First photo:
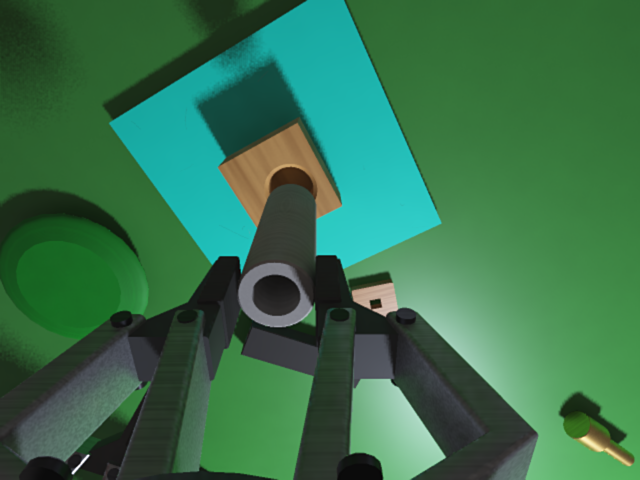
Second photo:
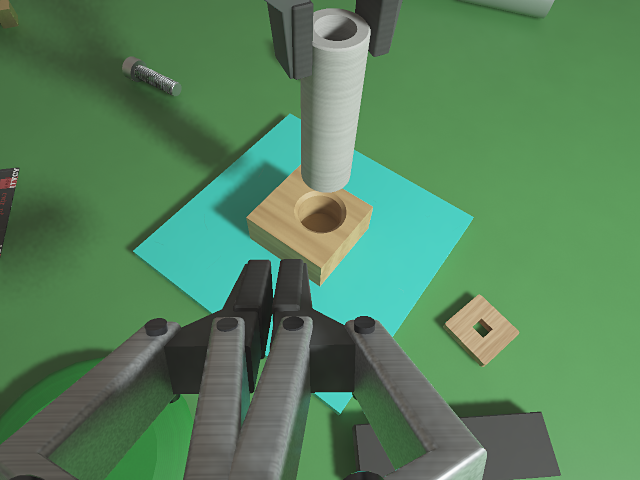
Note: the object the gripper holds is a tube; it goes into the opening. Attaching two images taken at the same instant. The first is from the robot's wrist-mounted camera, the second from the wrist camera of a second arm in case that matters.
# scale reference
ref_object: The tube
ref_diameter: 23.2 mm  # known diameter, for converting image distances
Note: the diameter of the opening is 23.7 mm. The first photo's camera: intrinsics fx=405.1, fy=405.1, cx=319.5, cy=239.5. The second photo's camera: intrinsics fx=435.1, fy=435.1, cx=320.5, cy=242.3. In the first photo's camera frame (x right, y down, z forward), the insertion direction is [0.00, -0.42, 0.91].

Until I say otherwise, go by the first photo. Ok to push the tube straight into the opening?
Not yet. Shift the tube 2 mm left and 1 mm to the far side. Then push it straight in.
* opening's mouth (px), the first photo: (290, 190)
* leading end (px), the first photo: (291, 208)
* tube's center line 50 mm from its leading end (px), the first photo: (282, 259)
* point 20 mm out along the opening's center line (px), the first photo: (288, 202)
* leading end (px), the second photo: (325, 173)
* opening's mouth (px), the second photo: (320, 211)
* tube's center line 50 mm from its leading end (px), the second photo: (331, 85)
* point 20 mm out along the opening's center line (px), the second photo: (321, 187)
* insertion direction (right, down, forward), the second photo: [-0.03, 0.51, 0.86]
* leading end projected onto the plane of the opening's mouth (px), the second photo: (323, 209)
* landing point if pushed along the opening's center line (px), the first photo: (294, 188)
